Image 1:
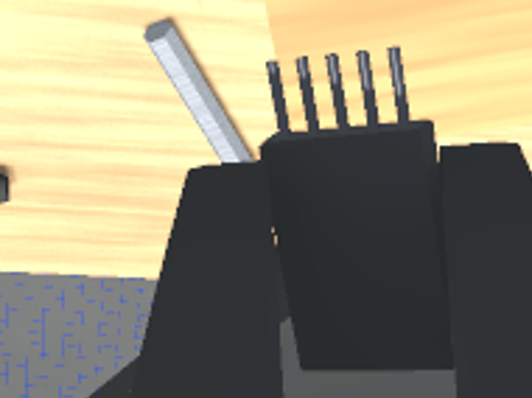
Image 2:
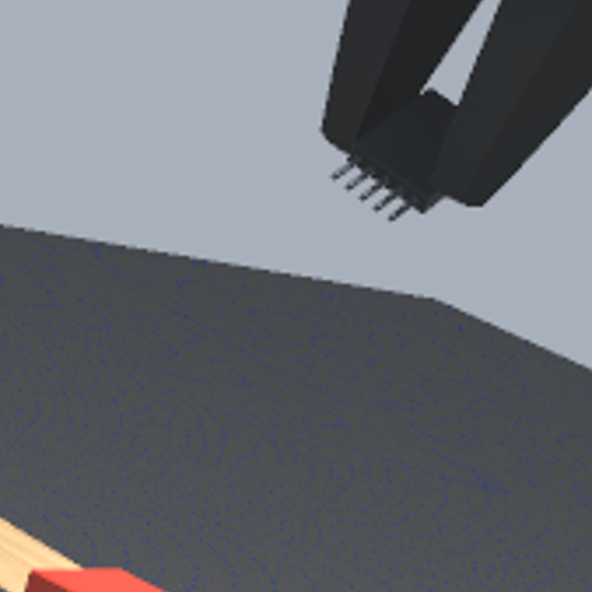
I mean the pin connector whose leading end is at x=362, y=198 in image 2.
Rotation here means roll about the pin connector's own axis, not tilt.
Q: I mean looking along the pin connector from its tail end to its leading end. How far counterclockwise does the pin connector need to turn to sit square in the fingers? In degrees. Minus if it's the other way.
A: -20
